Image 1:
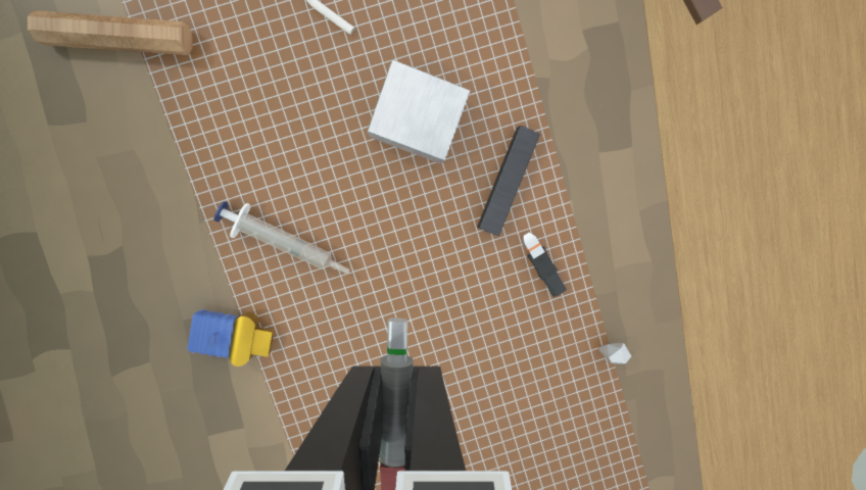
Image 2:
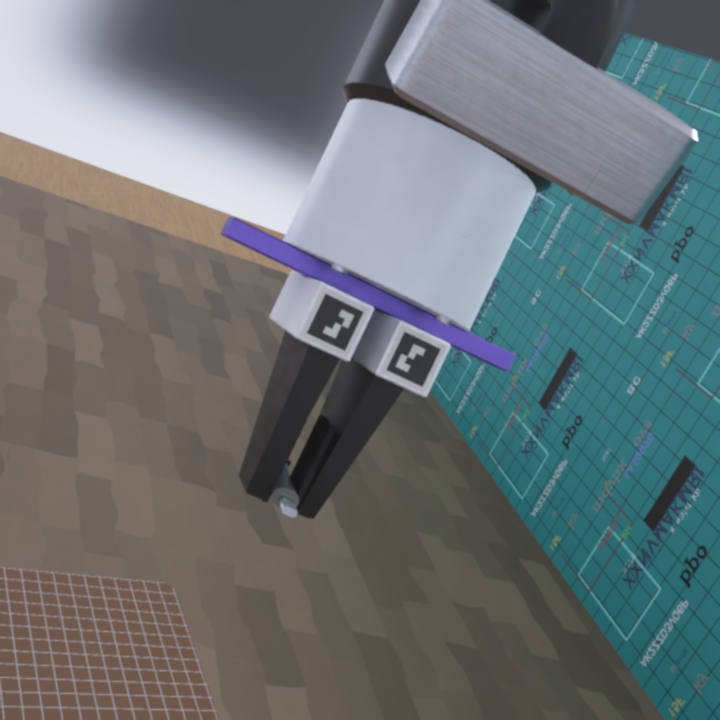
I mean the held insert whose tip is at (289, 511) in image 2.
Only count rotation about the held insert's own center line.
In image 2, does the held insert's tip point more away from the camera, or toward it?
Toward
